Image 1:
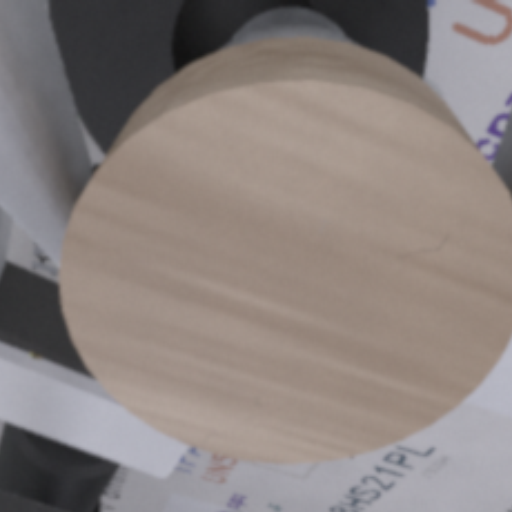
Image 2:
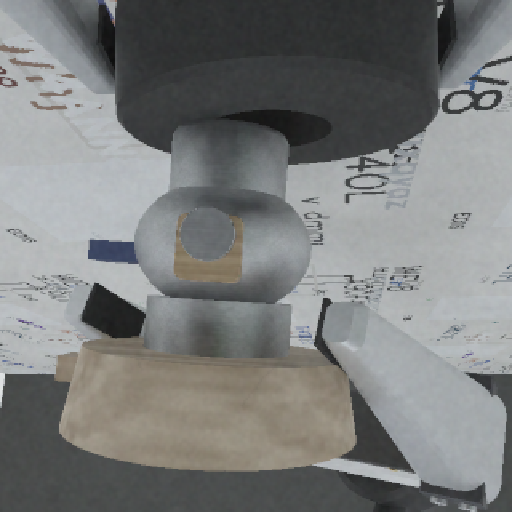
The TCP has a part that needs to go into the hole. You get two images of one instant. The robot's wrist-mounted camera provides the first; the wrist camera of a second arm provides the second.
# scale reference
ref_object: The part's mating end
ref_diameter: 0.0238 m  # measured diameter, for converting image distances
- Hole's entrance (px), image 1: (248, 58)
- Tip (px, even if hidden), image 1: (288, 83)
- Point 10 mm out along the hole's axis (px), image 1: (242, 86)
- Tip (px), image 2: (231, 137)
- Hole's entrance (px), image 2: (268, 131)
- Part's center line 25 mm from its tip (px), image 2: (223, 258)
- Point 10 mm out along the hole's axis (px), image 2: (269, 179)
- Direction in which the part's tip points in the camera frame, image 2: [0.07, -1.00, 0.02]
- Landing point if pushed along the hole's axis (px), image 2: (231, 132)
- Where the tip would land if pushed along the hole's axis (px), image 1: (289, 80)

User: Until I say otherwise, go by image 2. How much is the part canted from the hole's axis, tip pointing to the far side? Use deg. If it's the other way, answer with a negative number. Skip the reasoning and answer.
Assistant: 0

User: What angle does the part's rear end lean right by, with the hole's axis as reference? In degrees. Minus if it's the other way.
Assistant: -5

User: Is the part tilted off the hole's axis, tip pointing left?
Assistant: No

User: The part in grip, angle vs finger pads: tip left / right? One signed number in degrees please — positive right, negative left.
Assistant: 0
